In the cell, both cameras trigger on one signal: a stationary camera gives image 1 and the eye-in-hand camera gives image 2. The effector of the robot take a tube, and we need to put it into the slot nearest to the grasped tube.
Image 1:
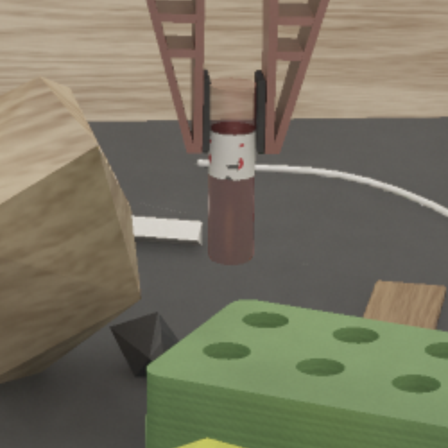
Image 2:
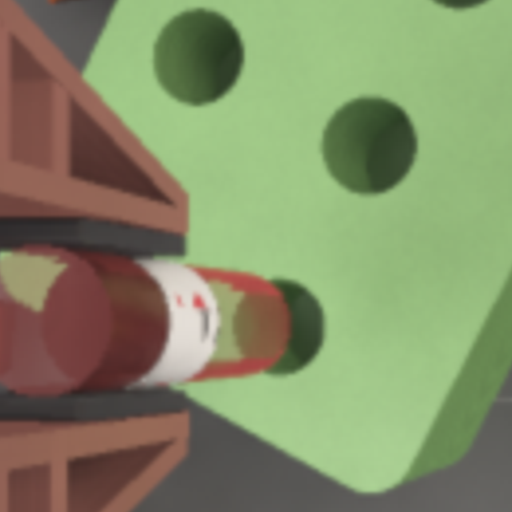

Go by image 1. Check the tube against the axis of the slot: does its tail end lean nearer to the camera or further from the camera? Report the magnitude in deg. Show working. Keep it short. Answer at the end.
If it were straight, the tube would be seen about 72° from end-on
It's seen about 69° from end-on
Its tail end leans 72 - 69 = 3° nearer to the camera, so its tip points further from the camera
Answer: Nearer, 3 degrees

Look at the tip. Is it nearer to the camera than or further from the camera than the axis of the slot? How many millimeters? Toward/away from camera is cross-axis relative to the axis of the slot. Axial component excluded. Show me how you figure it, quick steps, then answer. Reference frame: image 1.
Image 1: tip at [230, 257], slot at [226, 350]
Image 2: tip at [242, 324], slot at [278, 327]
Let g be the gap along the axis, d the offset away from image 1's camera, and s the offset to the right in image 1
s ≈ 0.4 mm
In image 1 it looks 21.1 mm out along the axis: 0.93 g + 0.36 d = 21.1
In image 2 it looks 3.5 mm out along the axis: 0.34 g + 0.94 d - 0.05 s = 3.5
Solving: g = 24.7 mm, d = -5.2 mm
Answer: Nearer, 5.2 mm

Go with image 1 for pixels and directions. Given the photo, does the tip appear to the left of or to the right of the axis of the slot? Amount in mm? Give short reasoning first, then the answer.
Tip at [230, 257], slot at [226, 350]
Gap along the axis ≈ 24.6 mm
Pushed straight in, it lands at [228, 359]
Its miss has a component of 1.8 px to the right
Scale that way ≈ 4.34 px/mm
Offset = 1.8 / 4.34 = 0.4 mm
Answer: Right, 0.4 mm
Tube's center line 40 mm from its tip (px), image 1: [233, 86]
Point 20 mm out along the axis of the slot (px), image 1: [228, 269]
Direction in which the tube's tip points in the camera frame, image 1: [-0.06, 0.91, 0.41]
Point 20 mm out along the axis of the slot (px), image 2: [210, 325]
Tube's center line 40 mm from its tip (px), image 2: [44, 321]
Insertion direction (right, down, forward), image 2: [0.18, -0.01, 0.98]
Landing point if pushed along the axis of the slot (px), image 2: [321, 327]
